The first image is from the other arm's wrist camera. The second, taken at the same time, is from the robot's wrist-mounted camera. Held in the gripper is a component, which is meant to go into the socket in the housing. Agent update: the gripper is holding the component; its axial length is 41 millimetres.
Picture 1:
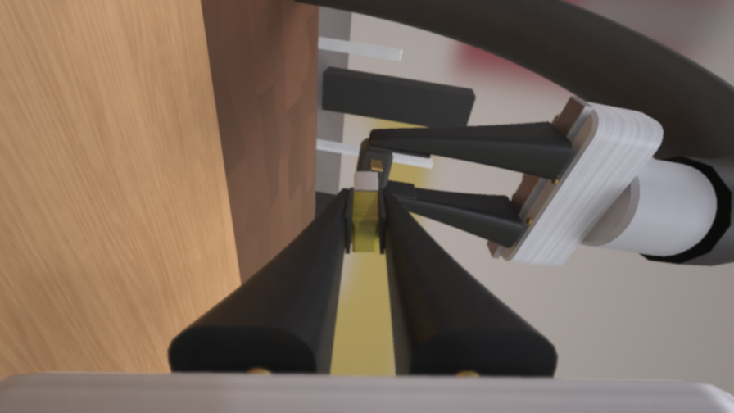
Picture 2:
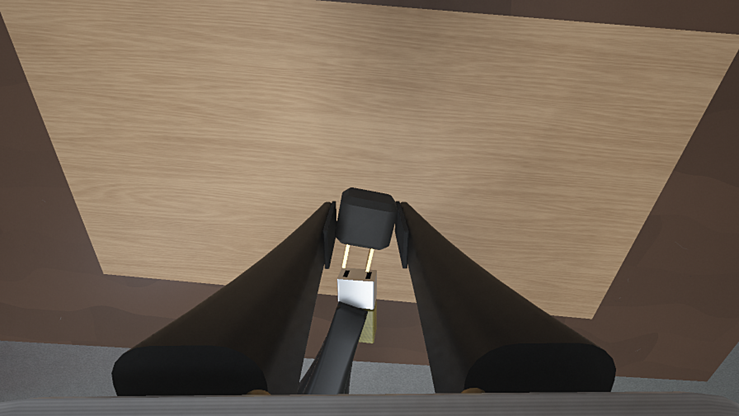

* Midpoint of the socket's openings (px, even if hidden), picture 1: [365, 187]
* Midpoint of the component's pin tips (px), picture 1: [374, 179]
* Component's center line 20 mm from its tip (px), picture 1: [373, 168]
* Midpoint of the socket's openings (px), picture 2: [357, 274]
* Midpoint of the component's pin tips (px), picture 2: [355, 267]
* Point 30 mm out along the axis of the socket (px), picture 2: [356, 224]
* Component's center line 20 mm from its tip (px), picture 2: [362, 234]
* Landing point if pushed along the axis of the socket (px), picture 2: [355, 279]
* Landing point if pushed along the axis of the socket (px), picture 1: [375, 187]

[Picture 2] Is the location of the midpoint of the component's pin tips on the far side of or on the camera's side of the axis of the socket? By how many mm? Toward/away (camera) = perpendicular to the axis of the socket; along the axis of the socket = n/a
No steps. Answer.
5 mm to the camera's side

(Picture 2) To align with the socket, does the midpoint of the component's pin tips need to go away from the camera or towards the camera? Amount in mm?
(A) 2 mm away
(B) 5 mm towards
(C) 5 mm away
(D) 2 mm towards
C

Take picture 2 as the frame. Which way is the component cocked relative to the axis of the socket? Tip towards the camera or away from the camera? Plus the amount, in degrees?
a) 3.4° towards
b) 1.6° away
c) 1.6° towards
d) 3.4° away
b

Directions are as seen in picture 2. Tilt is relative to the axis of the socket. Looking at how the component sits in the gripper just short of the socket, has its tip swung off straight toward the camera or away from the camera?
Its tip has swung 1.6° away from the camera.

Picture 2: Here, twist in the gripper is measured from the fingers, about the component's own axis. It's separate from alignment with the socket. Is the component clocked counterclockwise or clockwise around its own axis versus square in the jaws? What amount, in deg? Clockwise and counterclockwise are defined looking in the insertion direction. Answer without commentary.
0.7° counterclockwise

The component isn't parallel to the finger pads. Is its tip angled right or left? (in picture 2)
Left

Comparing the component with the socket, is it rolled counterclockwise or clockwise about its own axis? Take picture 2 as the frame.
Counterclockwise

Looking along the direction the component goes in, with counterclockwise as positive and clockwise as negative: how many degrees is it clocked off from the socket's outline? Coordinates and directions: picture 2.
9.9°
